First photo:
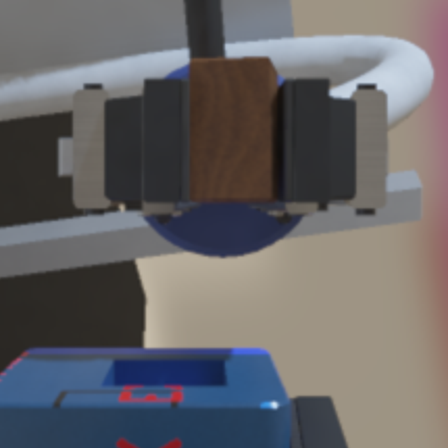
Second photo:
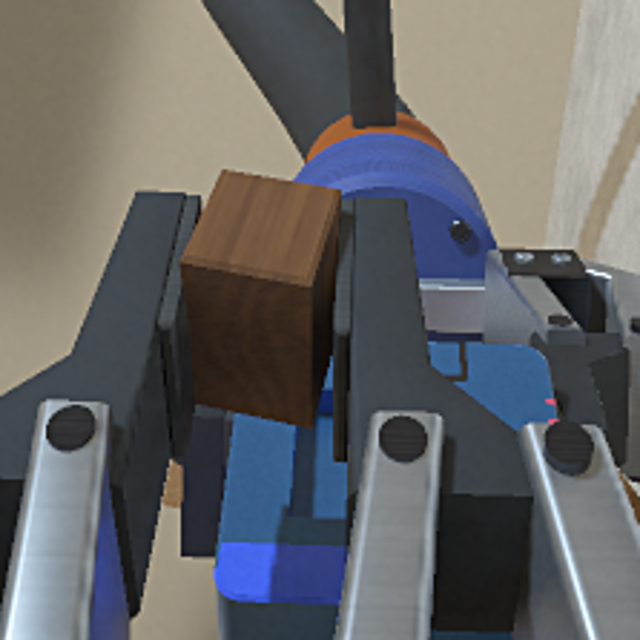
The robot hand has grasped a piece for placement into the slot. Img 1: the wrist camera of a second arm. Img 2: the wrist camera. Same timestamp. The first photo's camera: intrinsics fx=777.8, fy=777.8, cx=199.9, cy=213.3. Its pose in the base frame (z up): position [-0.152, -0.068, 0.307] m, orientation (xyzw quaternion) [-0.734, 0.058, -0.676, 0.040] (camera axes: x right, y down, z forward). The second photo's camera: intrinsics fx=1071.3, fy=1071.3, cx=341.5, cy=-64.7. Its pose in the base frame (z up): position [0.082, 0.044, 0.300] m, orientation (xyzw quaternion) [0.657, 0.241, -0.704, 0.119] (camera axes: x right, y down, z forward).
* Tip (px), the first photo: (235, 202)
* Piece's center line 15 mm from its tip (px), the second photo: (266, 285)
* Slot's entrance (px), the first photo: (166, 371)
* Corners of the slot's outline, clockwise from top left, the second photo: (298, 388), (432, 392), (438, 521), (288, 516)
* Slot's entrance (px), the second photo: (364, 451)
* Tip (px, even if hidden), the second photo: (269, 367)
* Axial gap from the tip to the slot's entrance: 29.5 mm
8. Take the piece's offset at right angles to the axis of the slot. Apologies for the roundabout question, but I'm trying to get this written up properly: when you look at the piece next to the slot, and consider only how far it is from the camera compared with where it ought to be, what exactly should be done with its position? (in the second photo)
Move it farther from the camera
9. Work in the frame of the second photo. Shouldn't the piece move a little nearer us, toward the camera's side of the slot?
No
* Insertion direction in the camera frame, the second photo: [-0.01, 0.87, 0.49]
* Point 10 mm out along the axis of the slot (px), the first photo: (166, 315)
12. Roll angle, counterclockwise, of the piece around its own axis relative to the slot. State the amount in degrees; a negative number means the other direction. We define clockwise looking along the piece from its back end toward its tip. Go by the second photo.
-11
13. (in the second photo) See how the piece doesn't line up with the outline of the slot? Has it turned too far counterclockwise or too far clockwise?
clockwise
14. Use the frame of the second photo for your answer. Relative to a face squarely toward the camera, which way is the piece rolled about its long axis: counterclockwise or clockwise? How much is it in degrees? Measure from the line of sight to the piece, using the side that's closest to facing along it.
18° clockwise
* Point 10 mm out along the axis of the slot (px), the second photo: (365, 406)
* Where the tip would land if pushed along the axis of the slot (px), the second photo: (274, 511)
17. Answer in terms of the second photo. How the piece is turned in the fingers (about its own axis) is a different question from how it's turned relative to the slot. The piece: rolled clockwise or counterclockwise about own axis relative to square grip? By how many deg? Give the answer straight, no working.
11° clockwise
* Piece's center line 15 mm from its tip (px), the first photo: (235, 122)
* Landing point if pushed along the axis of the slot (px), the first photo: (235, 359)
